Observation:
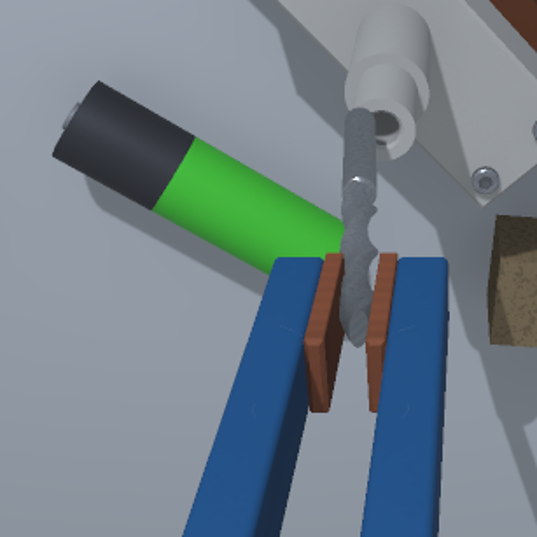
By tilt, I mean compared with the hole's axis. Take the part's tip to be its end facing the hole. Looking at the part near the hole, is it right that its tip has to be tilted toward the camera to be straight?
Yes
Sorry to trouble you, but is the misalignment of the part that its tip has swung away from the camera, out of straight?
Yes
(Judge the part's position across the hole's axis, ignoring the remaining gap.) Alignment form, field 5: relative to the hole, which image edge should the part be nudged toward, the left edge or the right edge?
Right edge
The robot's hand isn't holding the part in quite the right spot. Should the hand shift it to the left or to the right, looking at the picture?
It should shift it to the right.
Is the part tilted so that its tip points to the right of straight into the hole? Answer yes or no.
no
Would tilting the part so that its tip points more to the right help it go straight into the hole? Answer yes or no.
yes
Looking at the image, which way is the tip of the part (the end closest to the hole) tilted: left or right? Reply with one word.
left
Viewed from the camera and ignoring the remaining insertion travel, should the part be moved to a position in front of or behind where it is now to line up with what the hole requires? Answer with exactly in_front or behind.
behind
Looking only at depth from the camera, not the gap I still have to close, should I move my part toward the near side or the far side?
Toward the far side.
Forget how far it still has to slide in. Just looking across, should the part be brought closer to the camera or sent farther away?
farther away
